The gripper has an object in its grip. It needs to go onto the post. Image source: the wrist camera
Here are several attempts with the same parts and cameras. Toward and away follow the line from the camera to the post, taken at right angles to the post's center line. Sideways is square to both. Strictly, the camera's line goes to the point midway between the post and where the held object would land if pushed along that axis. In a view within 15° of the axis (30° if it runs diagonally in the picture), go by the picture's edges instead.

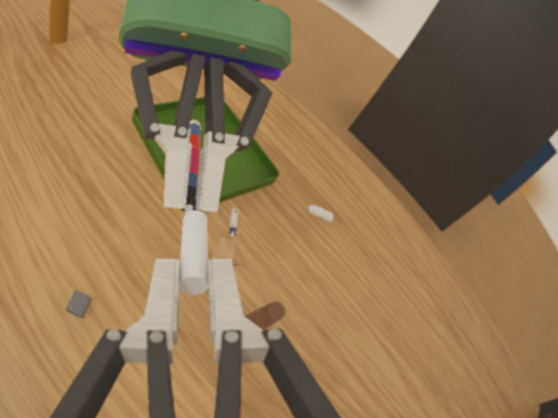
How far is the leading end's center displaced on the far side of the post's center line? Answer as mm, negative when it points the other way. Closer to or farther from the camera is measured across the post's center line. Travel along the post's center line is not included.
-1
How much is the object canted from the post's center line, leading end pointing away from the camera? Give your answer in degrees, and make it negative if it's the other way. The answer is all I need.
0
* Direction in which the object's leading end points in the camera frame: [0.00, -0.57, 0.82]

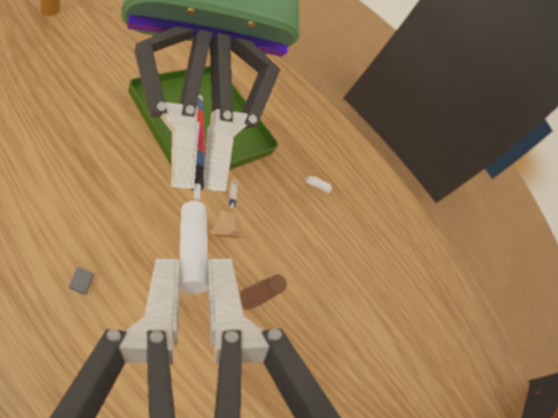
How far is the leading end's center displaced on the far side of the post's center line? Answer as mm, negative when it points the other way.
0
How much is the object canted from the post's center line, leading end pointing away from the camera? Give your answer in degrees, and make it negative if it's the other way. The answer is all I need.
-7
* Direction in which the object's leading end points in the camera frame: [-0.01, -0.73, 0.68]

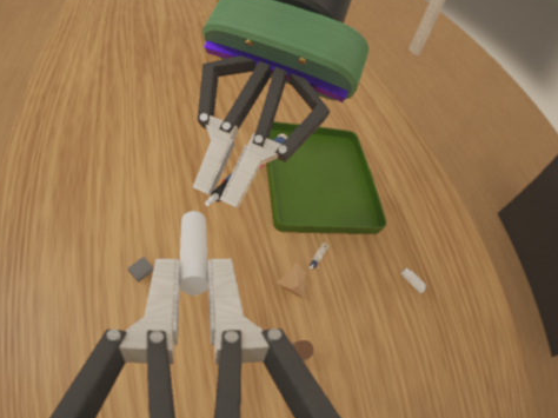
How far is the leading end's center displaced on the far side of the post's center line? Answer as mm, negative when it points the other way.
-4
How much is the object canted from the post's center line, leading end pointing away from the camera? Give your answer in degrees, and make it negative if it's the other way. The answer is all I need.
21
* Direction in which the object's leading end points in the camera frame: [-0.02, -0.55, 0.83]
